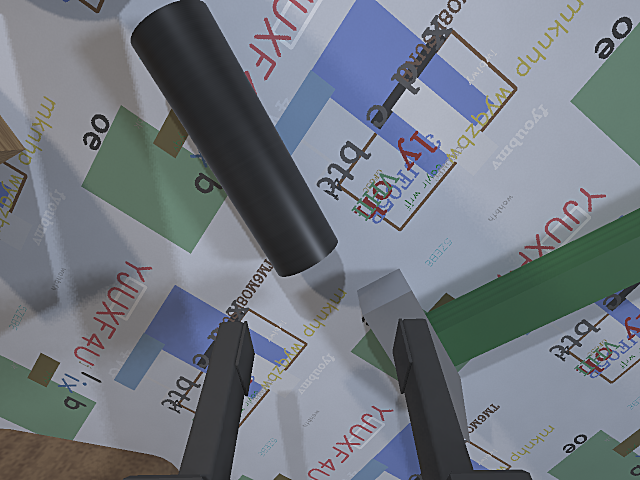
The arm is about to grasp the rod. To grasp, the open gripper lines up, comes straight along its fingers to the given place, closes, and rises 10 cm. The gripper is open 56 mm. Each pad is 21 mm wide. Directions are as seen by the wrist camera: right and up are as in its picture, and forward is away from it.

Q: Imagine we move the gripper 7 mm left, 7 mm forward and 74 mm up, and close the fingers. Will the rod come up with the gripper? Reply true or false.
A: false

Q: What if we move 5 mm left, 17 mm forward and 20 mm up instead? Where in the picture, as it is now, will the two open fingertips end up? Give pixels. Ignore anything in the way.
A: [248, 280] and [375, 278]

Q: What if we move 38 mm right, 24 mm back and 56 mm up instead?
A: [356, 182] and [533, 179]
